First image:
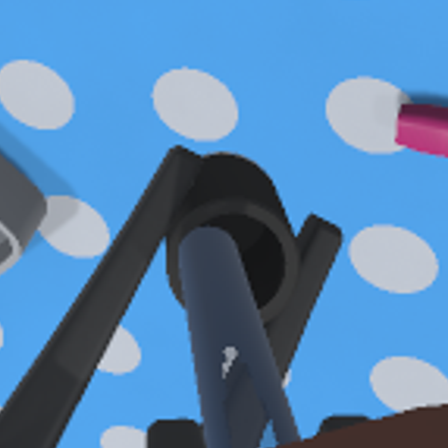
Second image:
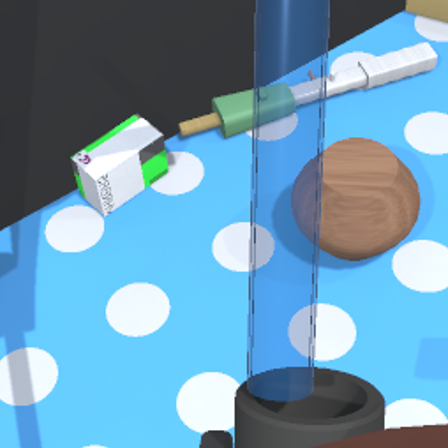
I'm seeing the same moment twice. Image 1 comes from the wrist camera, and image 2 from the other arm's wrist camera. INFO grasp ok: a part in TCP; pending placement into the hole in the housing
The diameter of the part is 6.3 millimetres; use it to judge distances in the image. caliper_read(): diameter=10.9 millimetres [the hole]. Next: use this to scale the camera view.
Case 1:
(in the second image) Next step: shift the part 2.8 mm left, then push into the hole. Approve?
No. That move goes the wrong way. Shift the part 2.8 mm right. Then slide it straight in.
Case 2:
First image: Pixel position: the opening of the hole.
(233, 264)
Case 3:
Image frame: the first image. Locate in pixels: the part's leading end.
(207, 256)
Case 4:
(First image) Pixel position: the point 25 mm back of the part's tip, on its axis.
(220, 310)
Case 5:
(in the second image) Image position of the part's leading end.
(279, 387)
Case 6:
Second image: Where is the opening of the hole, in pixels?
(309, 393)
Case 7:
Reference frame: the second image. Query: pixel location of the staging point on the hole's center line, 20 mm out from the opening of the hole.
(316, 187)
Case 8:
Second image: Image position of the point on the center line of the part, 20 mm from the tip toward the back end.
(286, 179)
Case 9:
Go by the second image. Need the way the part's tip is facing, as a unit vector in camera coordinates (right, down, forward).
[0.00, 0.96, 0.27]
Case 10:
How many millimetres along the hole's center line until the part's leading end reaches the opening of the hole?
0.7 mm
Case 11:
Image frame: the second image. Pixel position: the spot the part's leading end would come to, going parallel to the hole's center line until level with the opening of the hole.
(279, 394)
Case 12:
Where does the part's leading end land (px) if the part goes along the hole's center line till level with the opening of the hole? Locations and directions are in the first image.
(207, 254)
